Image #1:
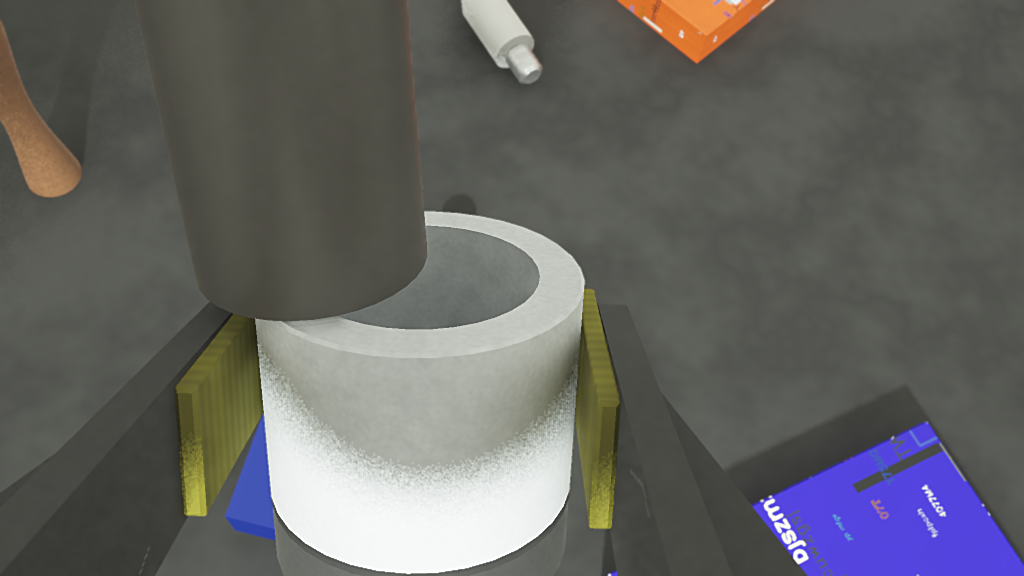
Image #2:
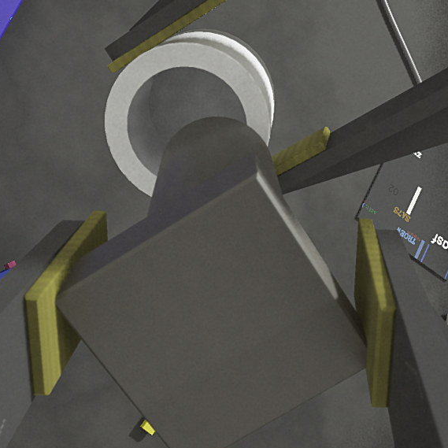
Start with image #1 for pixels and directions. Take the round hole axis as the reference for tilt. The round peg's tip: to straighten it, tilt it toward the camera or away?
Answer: Toward, by 4.4°.

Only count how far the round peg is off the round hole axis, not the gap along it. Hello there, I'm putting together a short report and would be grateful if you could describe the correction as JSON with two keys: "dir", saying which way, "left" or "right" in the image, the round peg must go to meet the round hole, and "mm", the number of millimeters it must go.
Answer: {"dir": "right", "mm": 12.9}

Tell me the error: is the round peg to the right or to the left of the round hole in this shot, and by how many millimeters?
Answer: To the left, 12.9 millimeters

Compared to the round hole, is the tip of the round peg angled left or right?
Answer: Right.

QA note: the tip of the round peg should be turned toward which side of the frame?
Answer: Left
